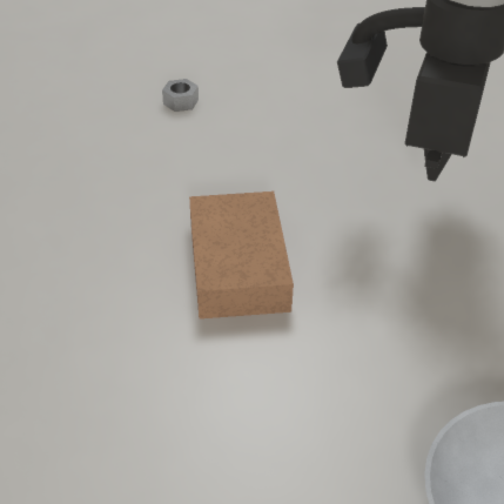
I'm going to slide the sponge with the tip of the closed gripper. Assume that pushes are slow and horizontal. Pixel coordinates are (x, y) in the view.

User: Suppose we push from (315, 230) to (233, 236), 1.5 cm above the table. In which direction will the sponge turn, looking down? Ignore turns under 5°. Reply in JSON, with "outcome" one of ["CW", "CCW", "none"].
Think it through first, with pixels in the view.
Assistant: In the view, it goes mostly left.
The center of mass is at (238, 251).
The push's line passes above the center of mass.
Pushing left, above the center of mass, turns it counterclockwise.
Answer: {"outcome": "CCW"}
